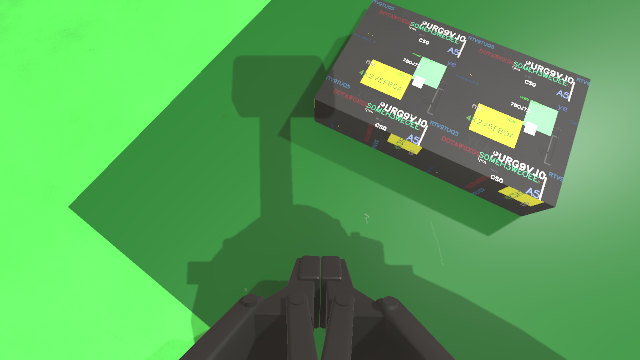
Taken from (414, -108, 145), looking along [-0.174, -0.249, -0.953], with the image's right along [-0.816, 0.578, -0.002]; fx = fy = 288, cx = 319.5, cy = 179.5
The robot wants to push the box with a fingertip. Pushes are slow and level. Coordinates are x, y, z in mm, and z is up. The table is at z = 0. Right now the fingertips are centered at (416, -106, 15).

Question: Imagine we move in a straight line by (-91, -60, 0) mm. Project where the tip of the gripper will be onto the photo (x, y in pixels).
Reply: (394, 77)

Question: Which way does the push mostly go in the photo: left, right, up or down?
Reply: up

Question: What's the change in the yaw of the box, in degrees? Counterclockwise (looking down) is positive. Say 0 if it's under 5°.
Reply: -30
